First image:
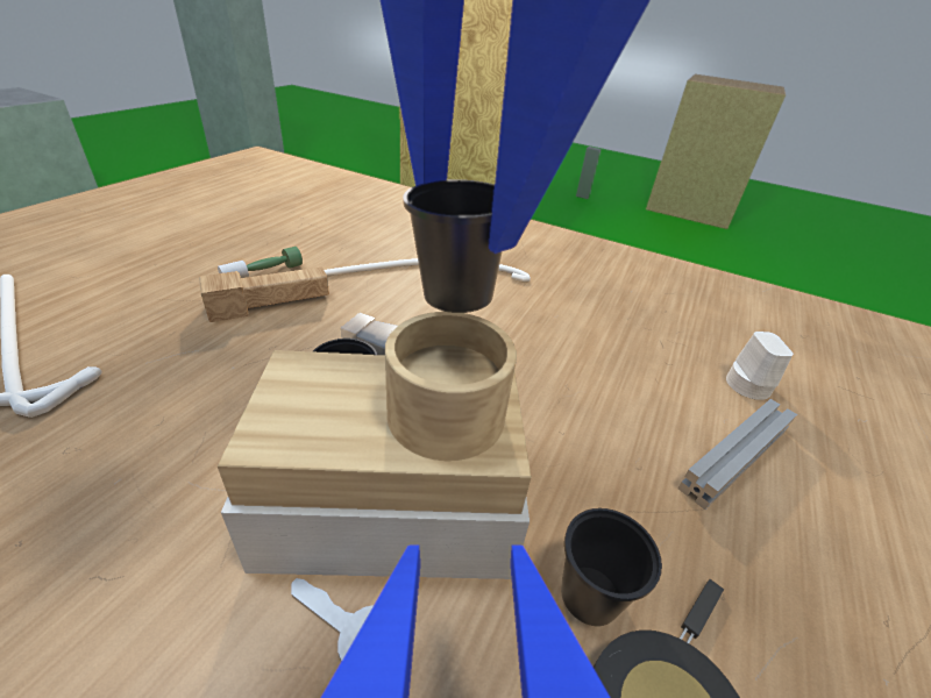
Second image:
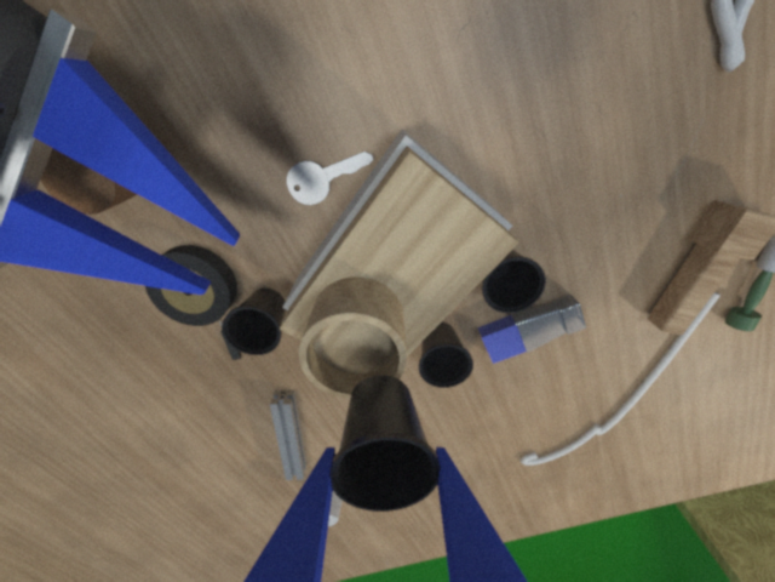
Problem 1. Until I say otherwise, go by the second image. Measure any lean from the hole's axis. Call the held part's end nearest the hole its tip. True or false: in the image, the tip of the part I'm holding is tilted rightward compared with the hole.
False
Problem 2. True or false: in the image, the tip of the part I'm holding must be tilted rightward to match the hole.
True
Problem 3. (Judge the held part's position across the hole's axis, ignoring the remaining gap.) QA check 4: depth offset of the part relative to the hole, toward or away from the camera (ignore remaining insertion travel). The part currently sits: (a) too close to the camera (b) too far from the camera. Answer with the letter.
b
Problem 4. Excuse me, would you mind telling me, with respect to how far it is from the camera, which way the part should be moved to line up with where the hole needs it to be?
Nearer the camera
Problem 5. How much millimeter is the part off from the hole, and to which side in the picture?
11.9 mm to the right
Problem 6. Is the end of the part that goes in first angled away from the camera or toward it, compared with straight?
away
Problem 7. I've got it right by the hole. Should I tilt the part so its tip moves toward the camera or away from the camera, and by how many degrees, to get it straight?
Tip toward the camera, 2°
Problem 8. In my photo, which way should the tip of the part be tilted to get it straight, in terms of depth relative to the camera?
Toward the camera
